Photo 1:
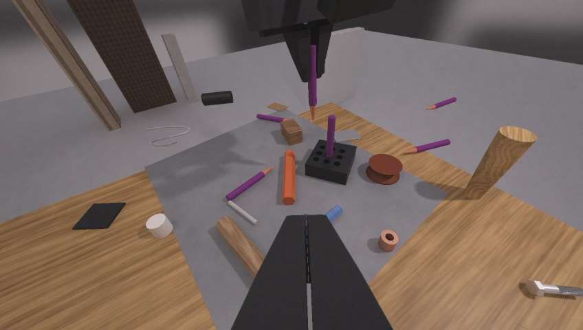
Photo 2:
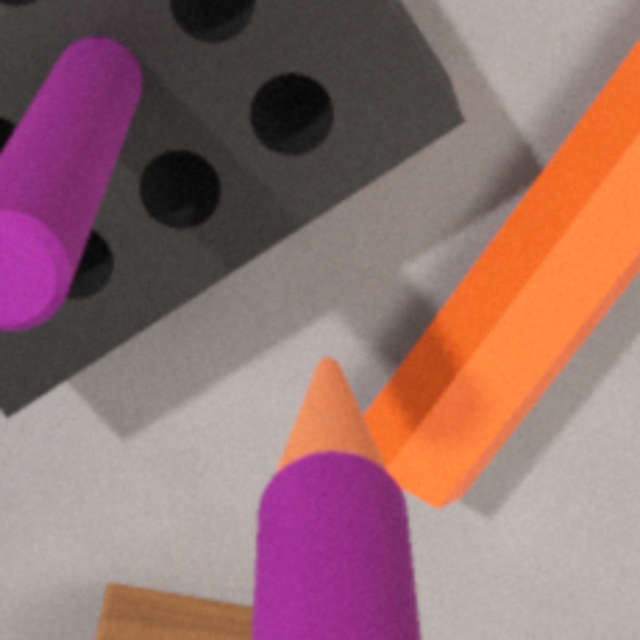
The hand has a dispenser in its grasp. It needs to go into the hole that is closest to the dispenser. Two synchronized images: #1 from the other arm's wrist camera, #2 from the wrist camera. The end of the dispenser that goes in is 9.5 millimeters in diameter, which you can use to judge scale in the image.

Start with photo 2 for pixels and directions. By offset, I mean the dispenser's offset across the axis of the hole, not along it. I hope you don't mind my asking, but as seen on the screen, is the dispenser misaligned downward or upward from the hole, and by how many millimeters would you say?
Downward, 3.6 mm
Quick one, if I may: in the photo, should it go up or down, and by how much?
Up, 3.6 mm
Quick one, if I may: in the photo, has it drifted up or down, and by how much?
Down, 3.6 mm
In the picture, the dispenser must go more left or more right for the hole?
More left
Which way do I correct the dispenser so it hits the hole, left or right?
left
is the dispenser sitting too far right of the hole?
yes
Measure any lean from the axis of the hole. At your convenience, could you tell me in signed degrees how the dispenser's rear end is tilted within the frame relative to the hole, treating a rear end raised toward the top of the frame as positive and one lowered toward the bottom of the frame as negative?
-3°
